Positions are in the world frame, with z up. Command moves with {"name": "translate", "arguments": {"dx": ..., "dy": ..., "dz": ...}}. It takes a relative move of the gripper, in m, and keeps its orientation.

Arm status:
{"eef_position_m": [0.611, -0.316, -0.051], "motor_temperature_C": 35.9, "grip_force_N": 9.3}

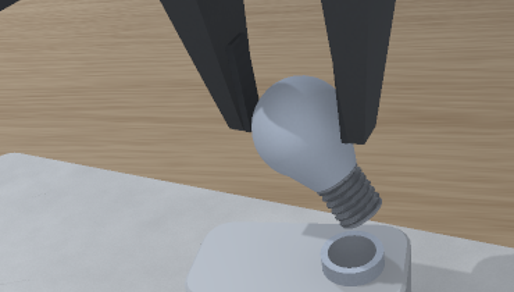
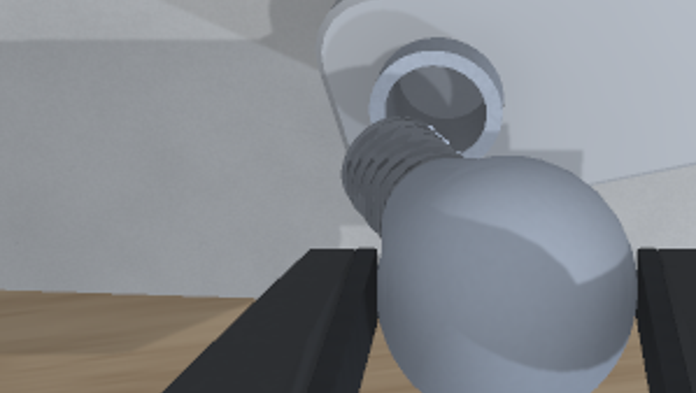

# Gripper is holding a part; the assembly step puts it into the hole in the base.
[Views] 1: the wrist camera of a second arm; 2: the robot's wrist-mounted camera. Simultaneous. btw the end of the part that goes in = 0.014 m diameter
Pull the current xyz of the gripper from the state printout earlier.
[0.611, -0.316, -0.051]
